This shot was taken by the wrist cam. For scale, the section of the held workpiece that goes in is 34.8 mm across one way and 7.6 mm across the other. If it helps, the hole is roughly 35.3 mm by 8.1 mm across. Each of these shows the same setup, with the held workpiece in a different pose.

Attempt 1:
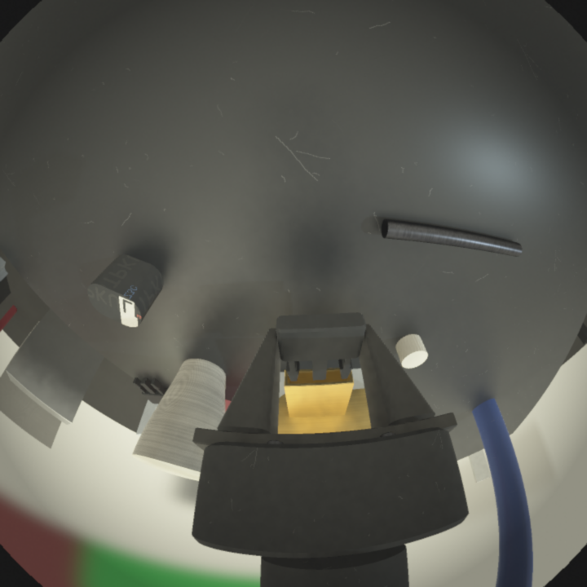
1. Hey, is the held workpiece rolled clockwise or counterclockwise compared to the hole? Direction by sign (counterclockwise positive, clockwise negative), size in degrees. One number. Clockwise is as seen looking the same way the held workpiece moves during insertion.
0
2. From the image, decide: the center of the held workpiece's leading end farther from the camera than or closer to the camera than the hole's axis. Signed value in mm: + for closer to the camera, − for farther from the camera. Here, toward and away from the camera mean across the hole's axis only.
0
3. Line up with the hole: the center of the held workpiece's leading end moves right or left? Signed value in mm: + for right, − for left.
0
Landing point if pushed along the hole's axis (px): (318, 376)

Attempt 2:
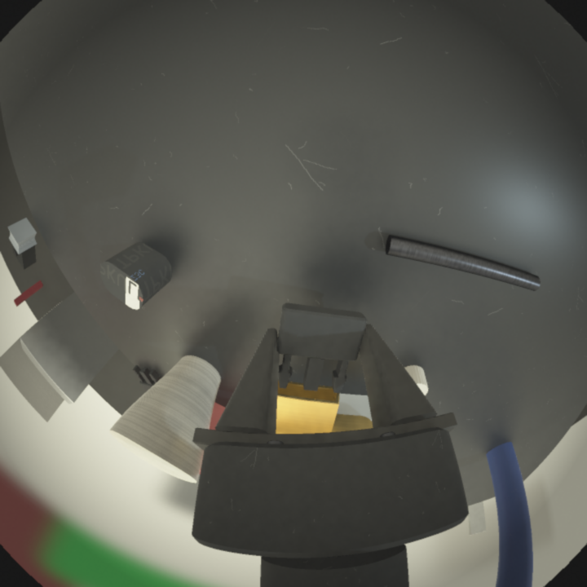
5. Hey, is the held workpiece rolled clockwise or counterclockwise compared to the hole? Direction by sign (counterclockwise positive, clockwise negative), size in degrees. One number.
10
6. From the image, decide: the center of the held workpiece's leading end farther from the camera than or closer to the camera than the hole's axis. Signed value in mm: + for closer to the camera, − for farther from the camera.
1
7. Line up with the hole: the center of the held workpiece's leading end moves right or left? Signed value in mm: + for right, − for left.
-3
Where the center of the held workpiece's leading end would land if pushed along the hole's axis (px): (309, 393)

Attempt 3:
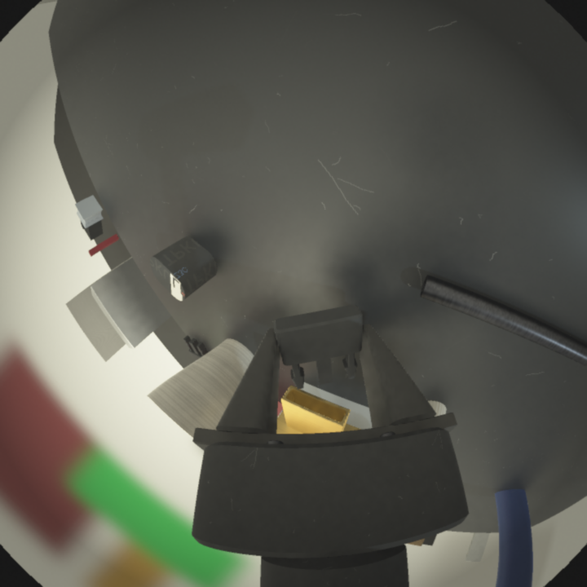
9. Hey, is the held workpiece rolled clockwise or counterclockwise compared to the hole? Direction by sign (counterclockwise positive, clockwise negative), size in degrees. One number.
35
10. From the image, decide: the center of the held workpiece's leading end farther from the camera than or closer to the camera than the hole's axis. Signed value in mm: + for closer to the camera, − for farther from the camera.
-10
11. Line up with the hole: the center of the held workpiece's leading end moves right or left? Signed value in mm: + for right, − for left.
-4
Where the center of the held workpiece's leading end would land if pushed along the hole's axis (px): (324, 390)

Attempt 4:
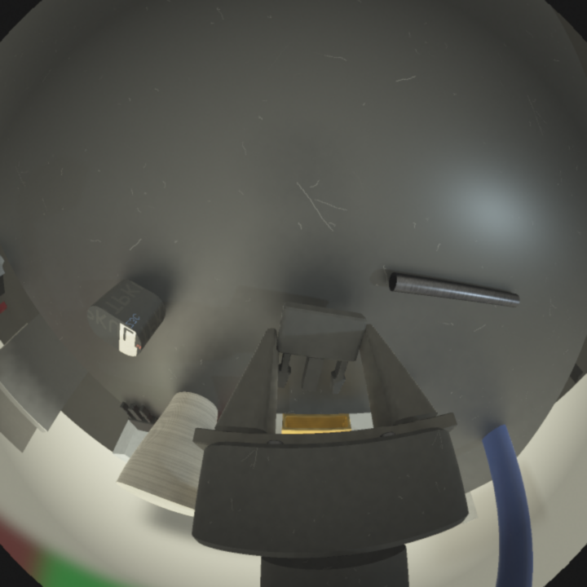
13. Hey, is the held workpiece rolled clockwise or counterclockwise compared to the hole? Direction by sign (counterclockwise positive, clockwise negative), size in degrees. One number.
1
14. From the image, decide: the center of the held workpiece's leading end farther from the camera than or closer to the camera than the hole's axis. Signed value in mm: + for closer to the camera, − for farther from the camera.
-7
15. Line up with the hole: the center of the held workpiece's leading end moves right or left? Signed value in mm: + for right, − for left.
8
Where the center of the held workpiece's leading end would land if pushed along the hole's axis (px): (305, 410)
